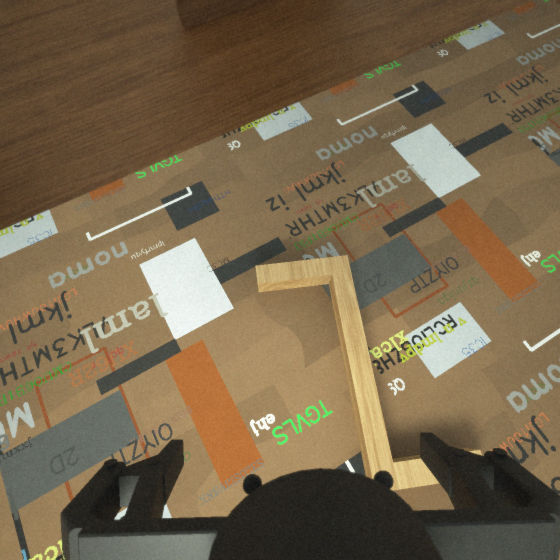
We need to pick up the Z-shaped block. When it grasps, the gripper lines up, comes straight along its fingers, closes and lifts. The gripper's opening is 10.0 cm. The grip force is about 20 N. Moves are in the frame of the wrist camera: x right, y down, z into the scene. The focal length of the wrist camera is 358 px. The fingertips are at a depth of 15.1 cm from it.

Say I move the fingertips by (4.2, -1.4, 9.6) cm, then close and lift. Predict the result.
It's held firmly, and lifts cleanly.
